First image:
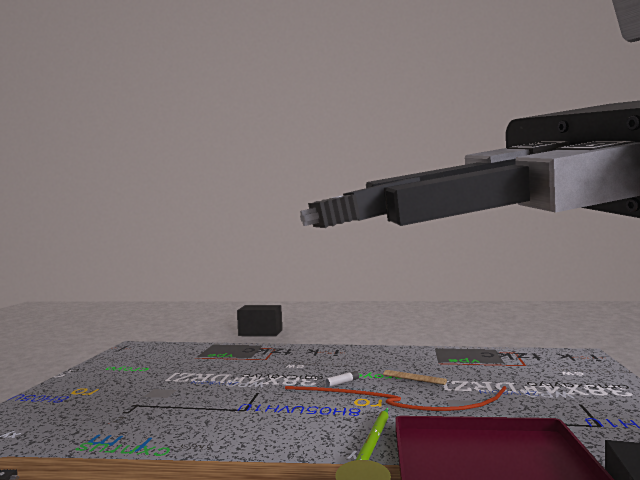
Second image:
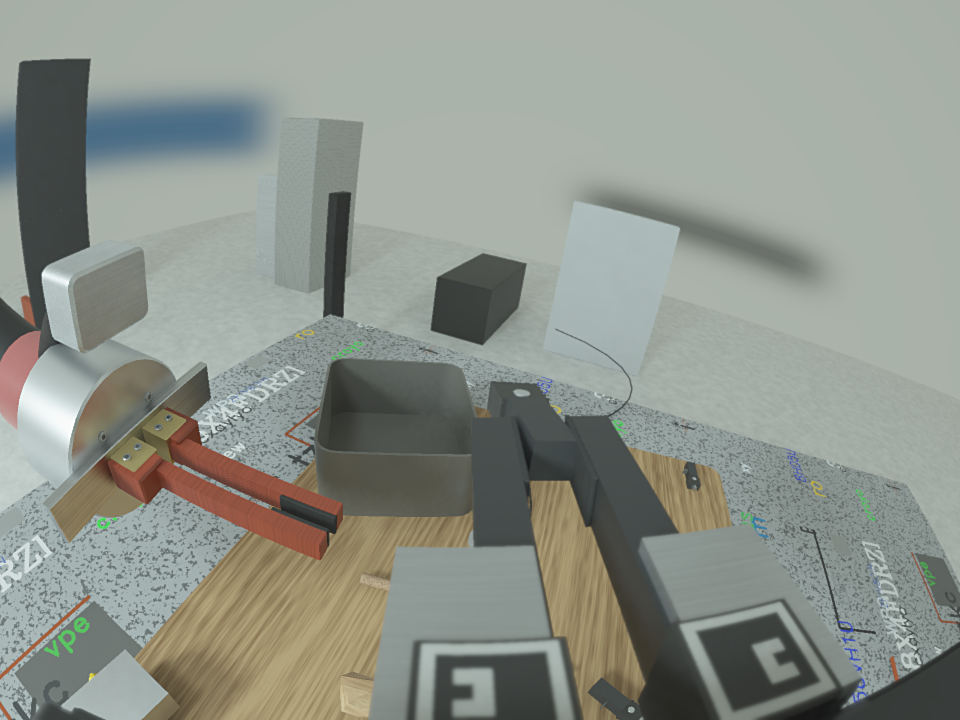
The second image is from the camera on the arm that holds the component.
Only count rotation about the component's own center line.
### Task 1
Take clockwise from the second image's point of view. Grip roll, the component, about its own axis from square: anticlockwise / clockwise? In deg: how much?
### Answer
7 degrees clockwise

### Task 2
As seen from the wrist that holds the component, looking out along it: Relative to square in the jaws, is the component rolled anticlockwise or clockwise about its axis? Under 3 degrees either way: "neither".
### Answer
Clockwise
